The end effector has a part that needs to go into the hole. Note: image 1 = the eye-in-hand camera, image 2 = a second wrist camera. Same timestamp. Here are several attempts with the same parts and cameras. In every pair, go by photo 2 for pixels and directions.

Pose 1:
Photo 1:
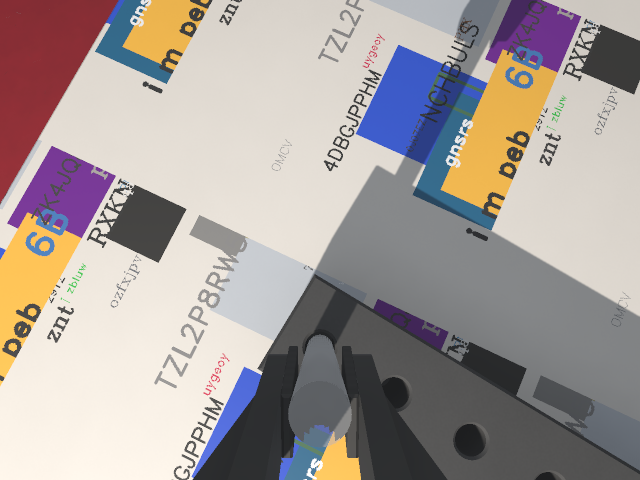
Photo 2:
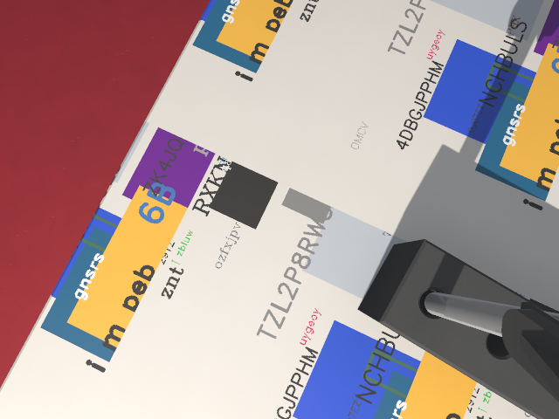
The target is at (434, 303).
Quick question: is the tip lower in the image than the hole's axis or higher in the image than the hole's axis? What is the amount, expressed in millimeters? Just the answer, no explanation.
0.0 mm

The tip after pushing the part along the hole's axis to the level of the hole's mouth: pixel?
(434, 303)

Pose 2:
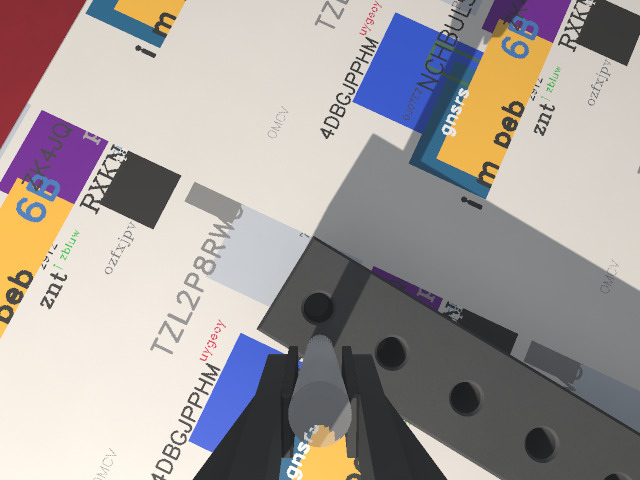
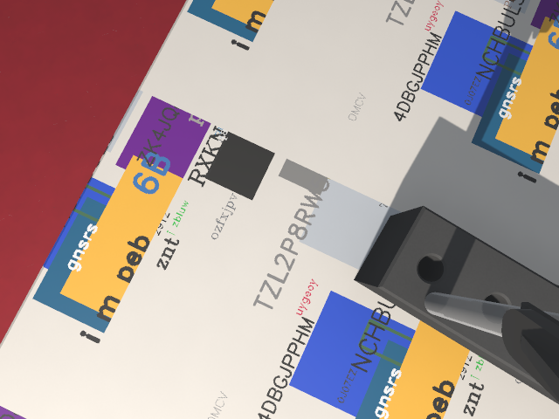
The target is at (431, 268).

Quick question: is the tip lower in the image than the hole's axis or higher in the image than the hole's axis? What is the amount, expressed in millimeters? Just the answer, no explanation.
lower, 13.1 mm

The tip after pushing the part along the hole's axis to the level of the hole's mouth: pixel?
(434, 303)
